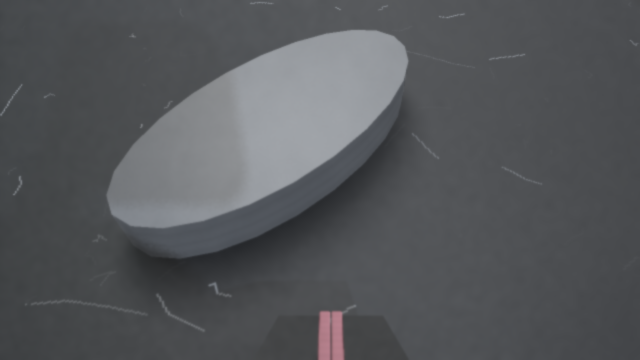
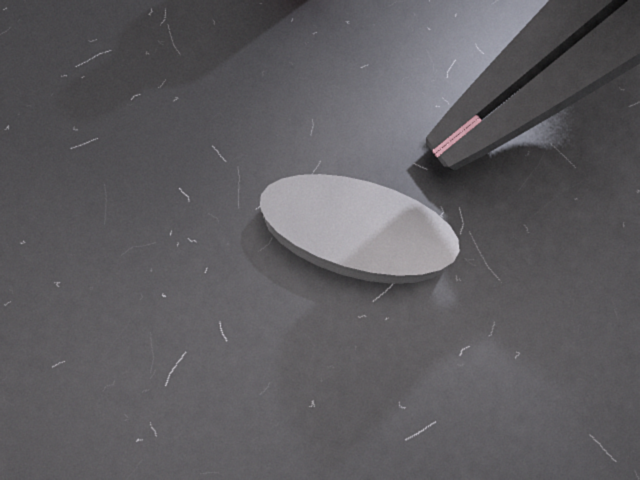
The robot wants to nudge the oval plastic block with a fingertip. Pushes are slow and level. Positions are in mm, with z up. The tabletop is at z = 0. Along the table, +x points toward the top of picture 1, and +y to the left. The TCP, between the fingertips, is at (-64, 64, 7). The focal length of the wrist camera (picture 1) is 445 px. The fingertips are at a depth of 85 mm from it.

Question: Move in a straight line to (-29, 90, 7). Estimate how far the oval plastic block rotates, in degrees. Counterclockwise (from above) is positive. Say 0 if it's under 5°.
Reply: -17

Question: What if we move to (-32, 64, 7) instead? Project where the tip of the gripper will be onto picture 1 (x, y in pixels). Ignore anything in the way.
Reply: (328, 199)
